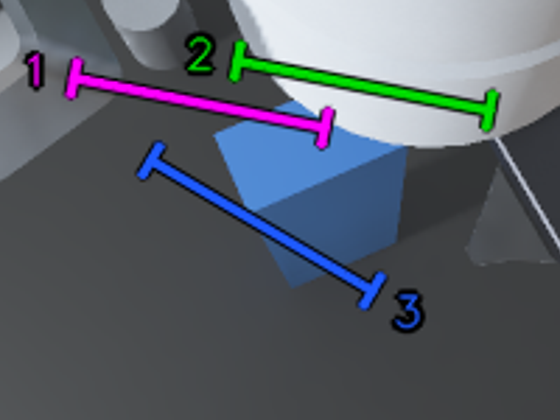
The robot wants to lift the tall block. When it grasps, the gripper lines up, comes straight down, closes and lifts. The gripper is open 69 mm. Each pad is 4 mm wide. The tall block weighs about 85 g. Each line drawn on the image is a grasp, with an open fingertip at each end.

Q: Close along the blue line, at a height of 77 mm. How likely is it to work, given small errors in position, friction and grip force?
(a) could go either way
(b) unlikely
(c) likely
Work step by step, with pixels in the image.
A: Open fingertips: (151, 160) and (372, 290)
Way in: clear.
The fingers overlap it by 47 mm from their tips.
They only catch its edge, so the first finger pushes it aside.
Answer: b
